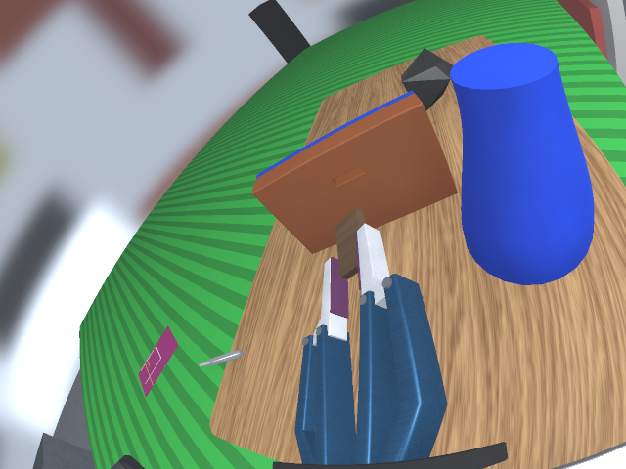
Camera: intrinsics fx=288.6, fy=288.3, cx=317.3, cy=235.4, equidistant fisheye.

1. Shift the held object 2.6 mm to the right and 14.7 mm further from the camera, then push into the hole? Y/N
No. That move goes the wrong way. Swing the held object's rear end 3° to the left and 9° nearer to the camera, pivoting on its tip. Twist it 25° clockwise, as seen from its rear end. Shift the held object 2.6 mm to the right and 14.7 mm nearer to the camera. Then push it straight in.
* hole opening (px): (348, 176)
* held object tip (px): (348, 219)
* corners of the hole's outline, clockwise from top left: (331, 180), (361, 165), (365, 172), (336, 186)
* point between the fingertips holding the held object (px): (351, 248)
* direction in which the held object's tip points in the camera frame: [-0.06, -0.81, 0.58]
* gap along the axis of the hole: 26.6 mm
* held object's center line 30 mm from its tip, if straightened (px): (351, 254)
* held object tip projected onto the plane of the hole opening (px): (346, 193)
